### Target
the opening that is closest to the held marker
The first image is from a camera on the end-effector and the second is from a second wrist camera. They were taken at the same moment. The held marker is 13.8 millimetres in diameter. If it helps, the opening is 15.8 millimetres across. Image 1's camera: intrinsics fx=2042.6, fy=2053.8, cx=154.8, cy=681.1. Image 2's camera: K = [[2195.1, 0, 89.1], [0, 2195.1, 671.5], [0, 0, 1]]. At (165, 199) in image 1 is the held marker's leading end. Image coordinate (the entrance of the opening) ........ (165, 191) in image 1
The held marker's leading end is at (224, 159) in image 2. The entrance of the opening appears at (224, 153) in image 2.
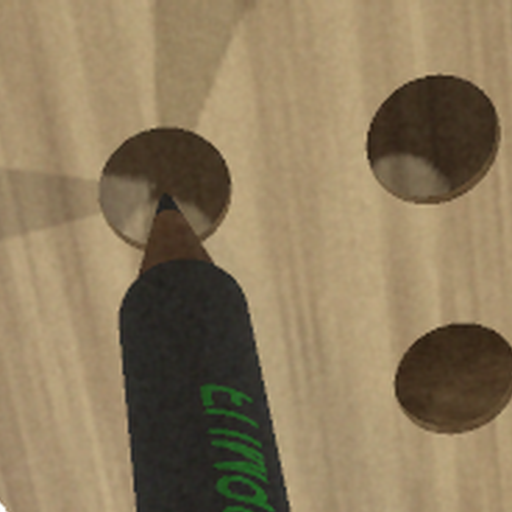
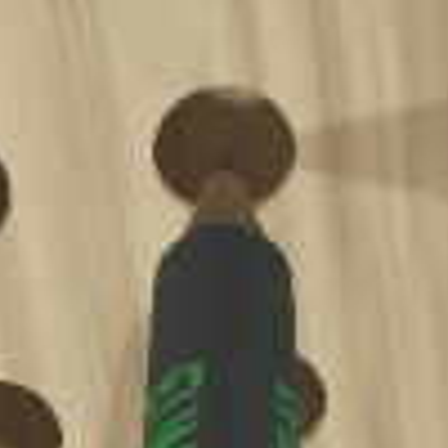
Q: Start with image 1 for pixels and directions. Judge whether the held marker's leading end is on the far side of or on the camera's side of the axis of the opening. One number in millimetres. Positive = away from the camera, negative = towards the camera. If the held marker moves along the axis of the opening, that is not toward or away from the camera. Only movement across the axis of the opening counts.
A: 0

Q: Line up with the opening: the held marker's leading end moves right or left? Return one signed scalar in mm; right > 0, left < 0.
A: 0
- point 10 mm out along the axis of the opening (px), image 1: (170, 227)
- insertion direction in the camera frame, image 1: [-0.06, -0.60, 0.80]
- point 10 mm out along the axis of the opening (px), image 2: (223, 192)
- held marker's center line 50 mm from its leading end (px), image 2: (222, 385)
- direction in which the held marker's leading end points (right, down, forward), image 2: [0.05, -0.60, 0.80]
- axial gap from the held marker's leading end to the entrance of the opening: 2 mm
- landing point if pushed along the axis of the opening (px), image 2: (224, 152)
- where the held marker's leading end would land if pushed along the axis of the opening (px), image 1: (164, 192)
